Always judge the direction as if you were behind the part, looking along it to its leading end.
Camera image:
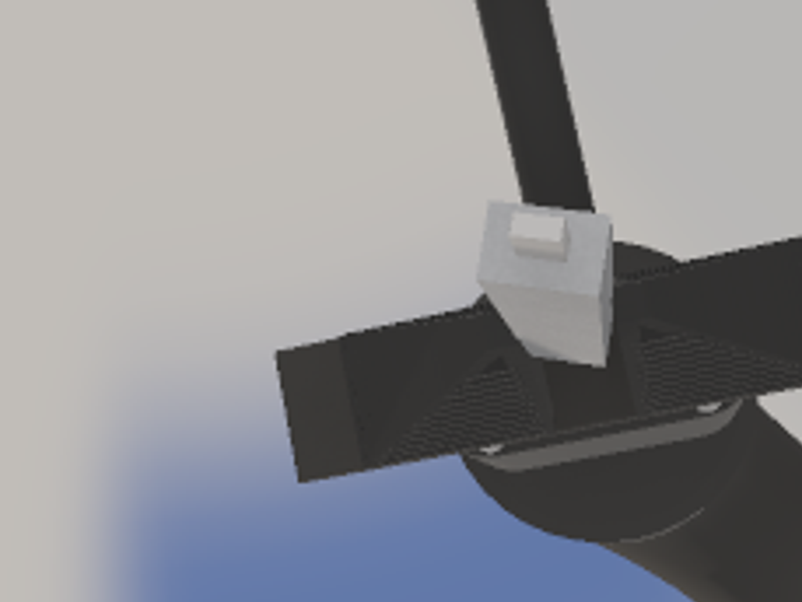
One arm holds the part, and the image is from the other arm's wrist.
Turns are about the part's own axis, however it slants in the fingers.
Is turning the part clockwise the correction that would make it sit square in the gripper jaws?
yes
